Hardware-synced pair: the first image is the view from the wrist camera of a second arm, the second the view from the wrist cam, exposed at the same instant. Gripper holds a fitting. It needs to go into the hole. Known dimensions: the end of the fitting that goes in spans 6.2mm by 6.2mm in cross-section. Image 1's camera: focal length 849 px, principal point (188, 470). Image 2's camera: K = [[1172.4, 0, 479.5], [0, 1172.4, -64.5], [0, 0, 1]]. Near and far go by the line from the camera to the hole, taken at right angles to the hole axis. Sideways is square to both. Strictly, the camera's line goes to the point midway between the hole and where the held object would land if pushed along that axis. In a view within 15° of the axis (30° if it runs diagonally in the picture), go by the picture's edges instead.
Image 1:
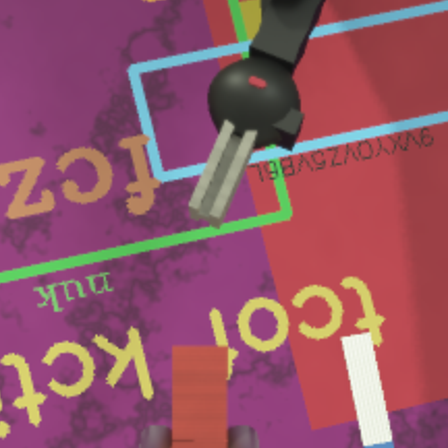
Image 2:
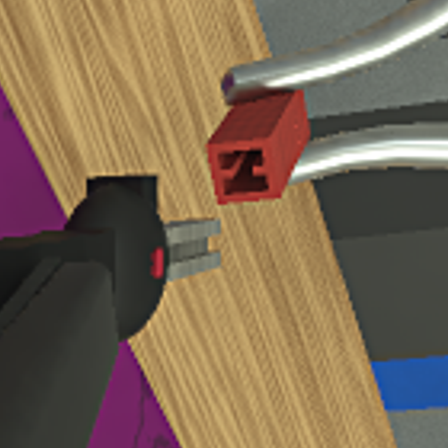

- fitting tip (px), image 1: (203, 217)
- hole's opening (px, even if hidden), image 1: (199, 348)
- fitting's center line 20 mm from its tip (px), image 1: (246, 121)
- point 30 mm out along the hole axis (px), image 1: (200, 185)
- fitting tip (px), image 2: (200, 242)
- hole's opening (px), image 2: (243, 171)
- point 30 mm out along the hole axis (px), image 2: (187, 269)
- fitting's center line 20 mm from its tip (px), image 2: (128, 259)
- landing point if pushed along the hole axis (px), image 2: (243, 168)
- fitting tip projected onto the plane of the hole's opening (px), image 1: (203, 348)
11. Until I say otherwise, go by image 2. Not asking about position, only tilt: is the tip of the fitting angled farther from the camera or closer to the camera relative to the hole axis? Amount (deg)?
15° farther
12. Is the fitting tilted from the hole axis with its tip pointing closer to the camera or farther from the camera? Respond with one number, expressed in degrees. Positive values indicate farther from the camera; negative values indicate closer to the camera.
15
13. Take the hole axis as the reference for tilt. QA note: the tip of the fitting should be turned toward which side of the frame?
Left
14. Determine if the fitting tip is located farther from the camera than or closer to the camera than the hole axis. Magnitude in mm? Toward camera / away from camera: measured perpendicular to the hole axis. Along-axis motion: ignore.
0.6 mm closer
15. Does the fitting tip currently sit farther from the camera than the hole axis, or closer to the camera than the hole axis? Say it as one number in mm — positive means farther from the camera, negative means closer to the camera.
-0.6
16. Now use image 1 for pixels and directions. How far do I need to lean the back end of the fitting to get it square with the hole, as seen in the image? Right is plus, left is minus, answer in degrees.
-23°
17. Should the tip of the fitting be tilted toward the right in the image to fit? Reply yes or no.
yes
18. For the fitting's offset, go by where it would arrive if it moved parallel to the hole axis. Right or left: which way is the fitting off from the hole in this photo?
It's off to the right.
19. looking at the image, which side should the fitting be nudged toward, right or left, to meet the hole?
left
